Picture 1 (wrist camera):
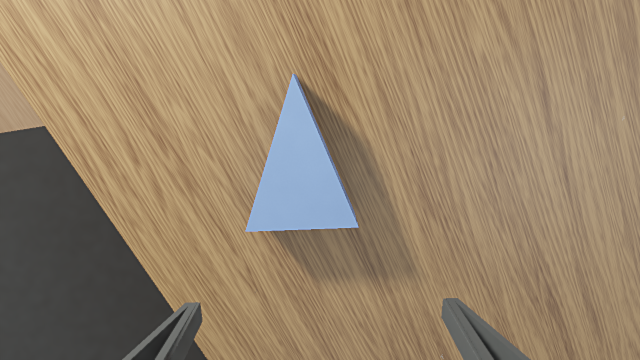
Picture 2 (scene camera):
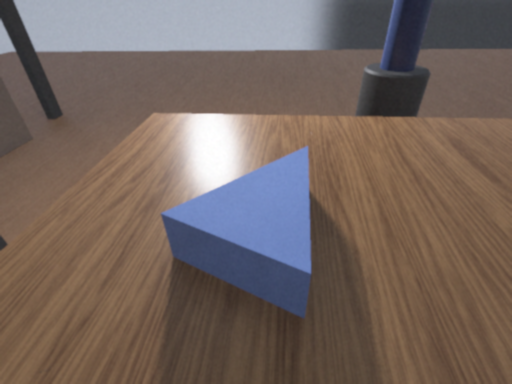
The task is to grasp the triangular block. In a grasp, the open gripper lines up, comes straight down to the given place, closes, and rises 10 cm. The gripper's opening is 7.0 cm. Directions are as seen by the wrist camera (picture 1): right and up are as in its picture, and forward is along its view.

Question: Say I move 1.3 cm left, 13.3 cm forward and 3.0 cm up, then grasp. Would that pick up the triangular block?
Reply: Yes

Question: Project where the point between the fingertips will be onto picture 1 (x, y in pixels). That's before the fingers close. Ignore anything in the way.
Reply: (301, 191)

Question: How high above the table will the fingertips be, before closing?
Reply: 1.7 cm
